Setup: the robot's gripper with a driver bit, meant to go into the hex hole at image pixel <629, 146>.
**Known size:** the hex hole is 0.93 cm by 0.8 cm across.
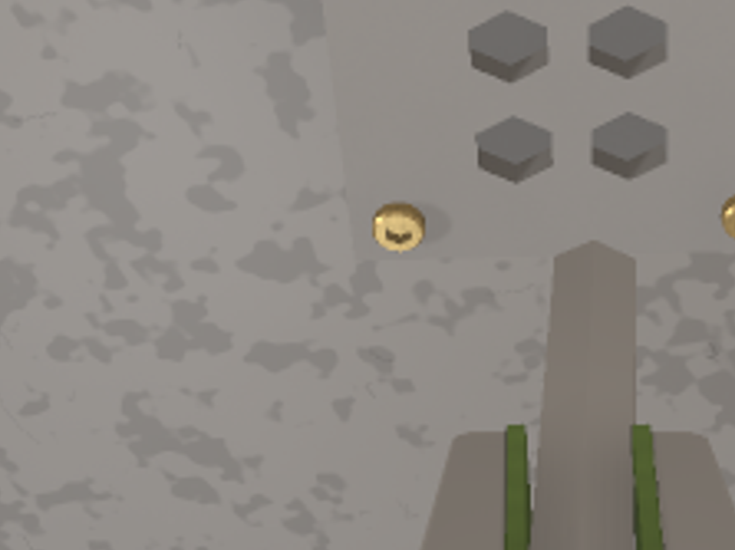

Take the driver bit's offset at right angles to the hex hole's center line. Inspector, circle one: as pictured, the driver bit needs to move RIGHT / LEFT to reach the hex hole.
Right

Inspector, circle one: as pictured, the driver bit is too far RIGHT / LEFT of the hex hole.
Left

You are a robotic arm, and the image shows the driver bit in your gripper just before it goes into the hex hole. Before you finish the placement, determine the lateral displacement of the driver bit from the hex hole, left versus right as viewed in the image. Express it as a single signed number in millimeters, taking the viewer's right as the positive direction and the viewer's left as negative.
-4.7 mm

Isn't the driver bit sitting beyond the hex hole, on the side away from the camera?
No

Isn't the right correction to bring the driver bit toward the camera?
No

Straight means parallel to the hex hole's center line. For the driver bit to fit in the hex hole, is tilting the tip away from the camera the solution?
No

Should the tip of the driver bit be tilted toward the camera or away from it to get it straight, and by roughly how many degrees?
Toward the camera, 2°

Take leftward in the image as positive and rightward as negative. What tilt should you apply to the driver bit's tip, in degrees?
6°

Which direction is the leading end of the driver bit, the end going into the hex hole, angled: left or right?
right
